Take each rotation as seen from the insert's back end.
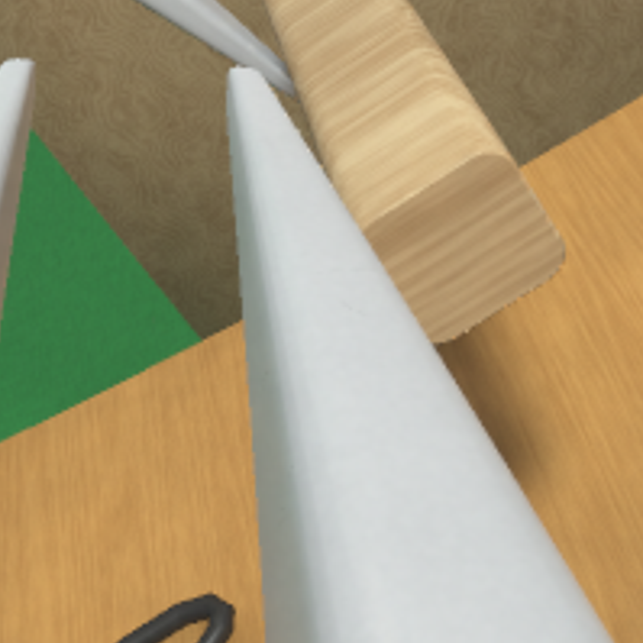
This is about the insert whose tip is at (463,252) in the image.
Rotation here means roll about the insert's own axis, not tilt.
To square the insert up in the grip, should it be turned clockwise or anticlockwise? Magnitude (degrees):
clockwise, 17.2°
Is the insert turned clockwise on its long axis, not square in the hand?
no
